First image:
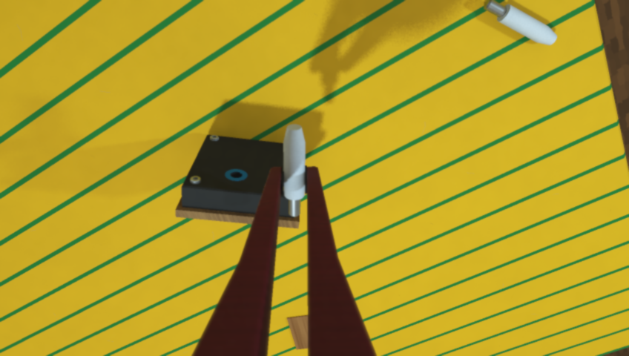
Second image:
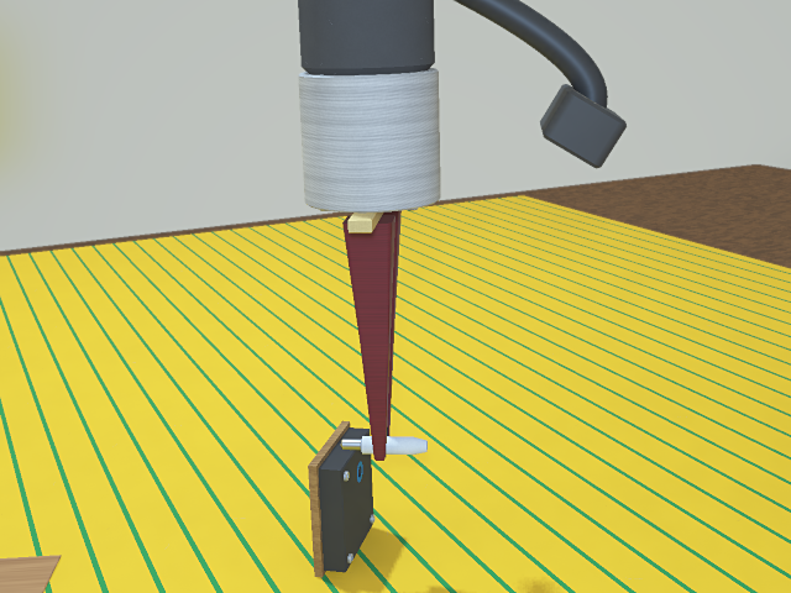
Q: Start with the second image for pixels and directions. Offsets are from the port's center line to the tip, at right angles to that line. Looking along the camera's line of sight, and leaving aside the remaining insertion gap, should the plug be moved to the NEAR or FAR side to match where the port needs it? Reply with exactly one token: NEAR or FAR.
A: FAR
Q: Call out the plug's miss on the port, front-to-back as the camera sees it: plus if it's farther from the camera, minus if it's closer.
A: -40.4 mm
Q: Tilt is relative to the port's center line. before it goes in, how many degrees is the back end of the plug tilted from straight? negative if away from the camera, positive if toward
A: -5.8°
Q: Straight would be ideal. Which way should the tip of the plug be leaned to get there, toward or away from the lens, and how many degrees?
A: Away from the lens, 5.8°
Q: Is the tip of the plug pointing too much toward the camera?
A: Yes
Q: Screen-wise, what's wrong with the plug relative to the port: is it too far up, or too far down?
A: It's too far up on the screen.
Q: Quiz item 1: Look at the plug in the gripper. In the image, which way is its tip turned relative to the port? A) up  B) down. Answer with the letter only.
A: B
